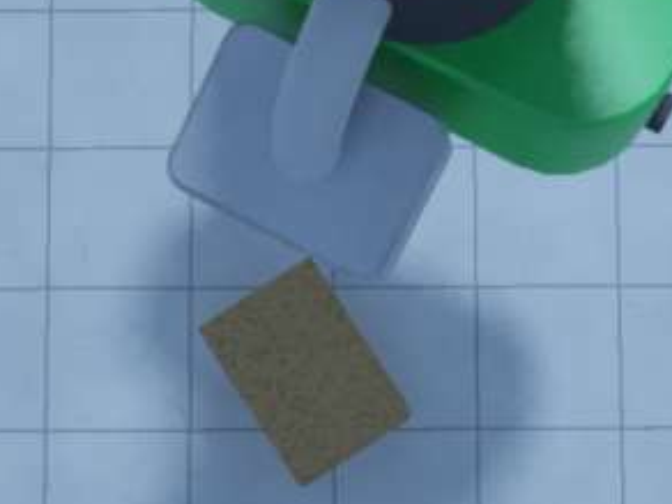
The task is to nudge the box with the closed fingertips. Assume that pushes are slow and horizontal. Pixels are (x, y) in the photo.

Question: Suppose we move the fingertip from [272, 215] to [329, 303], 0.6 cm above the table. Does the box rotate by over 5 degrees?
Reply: Yes.

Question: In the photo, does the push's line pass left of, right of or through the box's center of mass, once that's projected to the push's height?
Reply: Right of it

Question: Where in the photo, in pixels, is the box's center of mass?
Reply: [306, 375]

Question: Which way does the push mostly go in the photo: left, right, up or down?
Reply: down
